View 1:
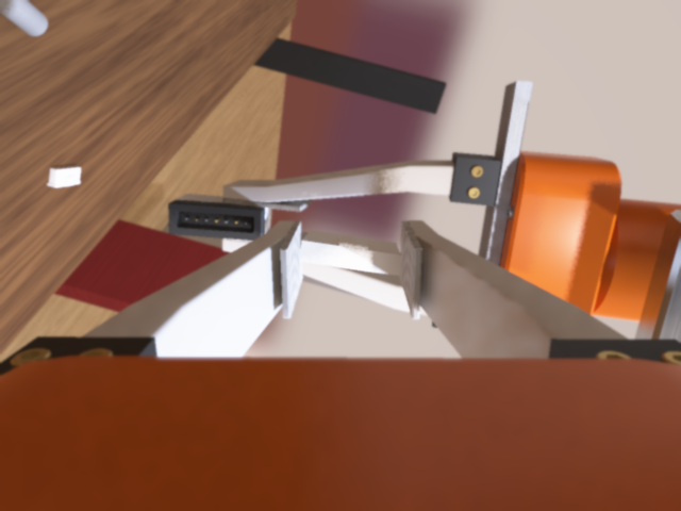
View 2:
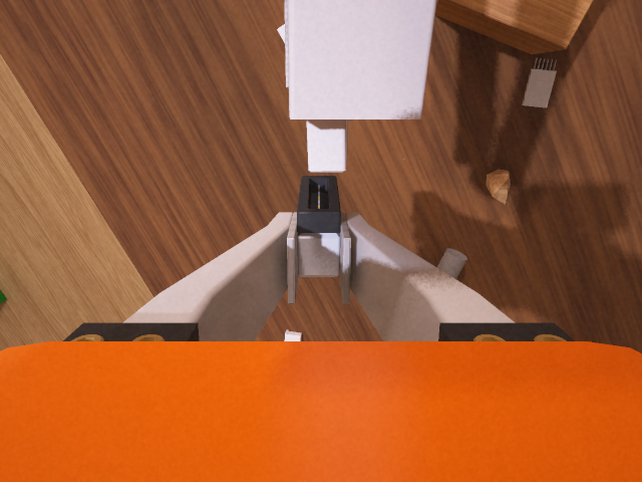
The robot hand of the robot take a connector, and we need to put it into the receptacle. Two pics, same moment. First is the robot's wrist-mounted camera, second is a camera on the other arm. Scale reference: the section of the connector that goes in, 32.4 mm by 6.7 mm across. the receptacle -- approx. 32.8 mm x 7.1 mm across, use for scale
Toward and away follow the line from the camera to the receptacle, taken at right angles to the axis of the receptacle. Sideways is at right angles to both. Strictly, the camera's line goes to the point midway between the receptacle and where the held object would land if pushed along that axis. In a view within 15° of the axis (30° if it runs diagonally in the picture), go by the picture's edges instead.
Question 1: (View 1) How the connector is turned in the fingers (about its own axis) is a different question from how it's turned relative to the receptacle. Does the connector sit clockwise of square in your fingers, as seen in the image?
Yes
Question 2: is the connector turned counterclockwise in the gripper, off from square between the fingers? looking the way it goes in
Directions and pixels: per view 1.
no
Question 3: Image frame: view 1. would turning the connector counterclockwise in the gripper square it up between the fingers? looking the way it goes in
yes
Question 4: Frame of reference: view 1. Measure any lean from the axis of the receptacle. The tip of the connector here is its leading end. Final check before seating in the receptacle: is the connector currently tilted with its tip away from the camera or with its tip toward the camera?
It is tilted with its tip 2° toward the camera.
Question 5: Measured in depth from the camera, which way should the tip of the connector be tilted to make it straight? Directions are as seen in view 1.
Away from the camera
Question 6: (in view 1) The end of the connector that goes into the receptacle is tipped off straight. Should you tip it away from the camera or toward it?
away
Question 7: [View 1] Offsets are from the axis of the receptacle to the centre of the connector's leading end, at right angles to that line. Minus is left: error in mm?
49 mm
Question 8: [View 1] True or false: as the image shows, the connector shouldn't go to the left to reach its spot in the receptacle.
False
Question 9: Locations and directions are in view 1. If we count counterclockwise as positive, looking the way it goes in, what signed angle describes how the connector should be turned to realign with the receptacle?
4°
